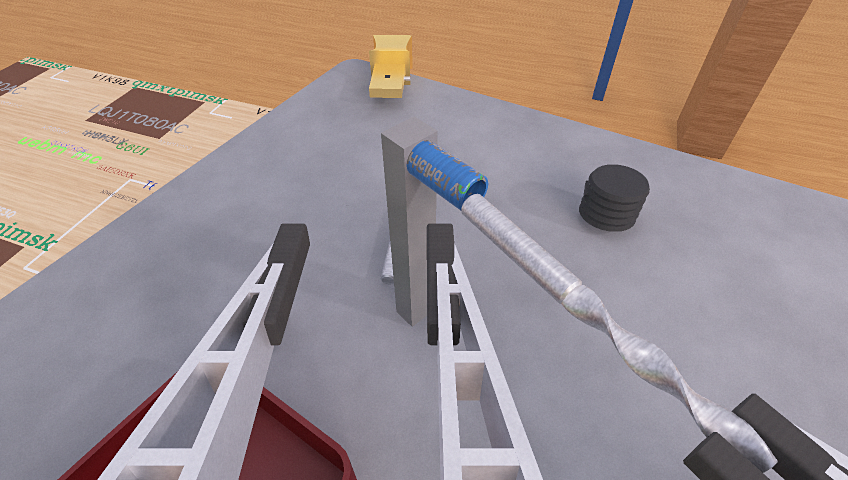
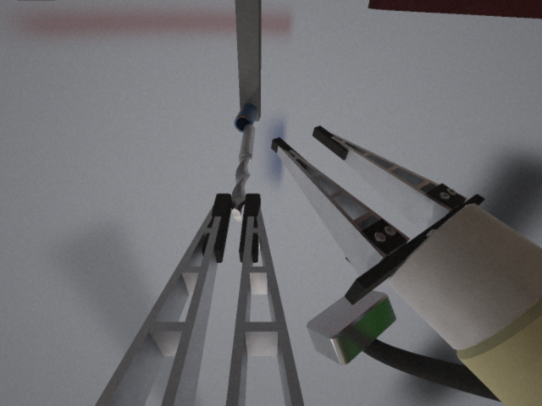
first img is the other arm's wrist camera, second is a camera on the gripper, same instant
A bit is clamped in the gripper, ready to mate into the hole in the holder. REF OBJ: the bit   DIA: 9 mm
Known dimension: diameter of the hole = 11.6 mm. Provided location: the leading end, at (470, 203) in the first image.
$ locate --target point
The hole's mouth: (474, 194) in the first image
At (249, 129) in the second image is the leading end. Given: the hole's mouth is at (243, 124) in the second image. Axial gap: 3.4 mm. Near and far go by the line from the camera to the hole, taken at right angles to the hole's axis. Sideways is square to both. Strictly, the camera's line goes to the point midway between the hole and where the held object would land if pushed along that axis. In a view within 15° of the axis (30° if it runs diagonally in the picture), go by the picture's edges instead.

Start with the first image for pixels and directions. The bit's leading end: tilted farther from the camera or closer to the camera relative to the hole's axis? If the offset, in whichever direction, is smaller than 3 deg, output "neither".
Farther
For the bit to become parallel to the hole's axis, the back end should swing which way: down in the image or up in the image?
Up
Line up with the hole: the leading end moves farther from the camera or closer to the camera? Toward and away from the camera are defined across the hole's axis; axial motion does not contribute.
Farther
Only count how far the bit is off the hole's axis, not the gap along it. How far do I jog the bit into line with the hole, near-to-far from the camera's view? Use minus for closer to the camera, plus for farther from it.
+5 mm
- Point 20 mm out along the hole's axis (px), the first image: (518, 225)
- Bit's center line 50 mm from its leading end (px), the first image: (583, 303)
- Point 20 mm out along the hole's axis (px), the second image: (237, 135)
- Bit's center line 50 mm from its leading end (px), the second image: (244, 161)
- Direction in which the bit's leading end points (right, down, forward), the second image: [0.00, -0.63, 0.78]
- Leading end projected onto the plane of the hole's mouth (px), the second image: (250, 127)
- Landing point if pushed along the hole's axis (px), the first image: (462, 198)
